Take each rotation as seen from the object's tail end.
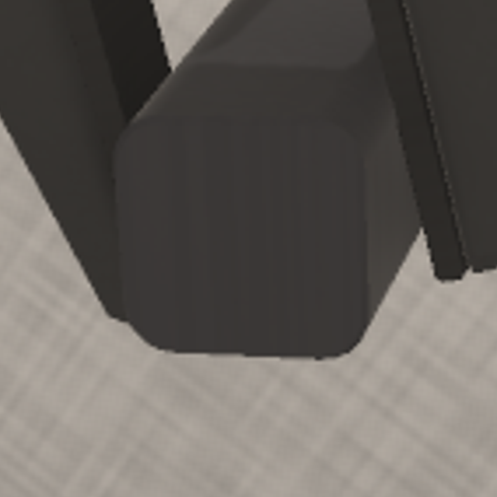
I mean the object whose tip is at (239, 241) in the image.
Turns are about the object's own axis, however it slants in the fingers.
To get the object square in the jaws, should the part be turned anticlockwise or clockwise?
clockwise
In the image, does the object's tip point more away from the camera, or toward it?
toward
